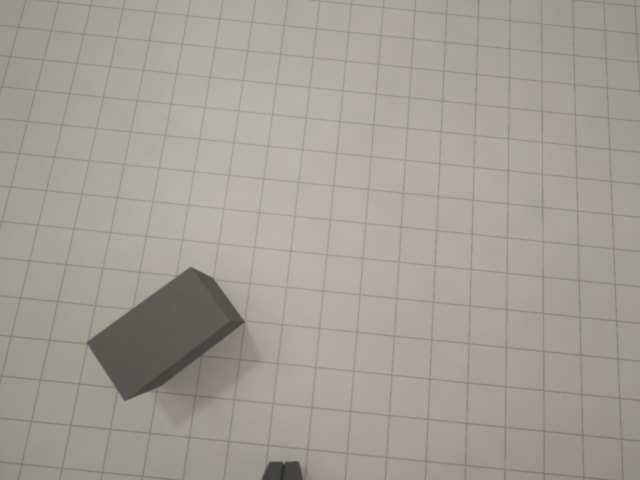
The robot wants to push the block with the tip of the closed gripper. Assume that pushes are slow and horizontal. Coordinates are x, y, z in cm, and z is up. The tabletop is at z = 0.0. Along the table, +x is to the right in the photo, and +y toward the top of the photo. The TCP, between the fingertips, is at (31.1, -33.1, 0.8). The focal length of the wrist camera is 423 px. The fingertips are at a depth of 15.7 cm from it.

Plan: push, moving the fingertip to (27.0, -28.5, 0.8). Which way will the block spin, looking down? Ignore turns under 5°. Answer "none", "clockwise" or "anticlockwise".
clockwise
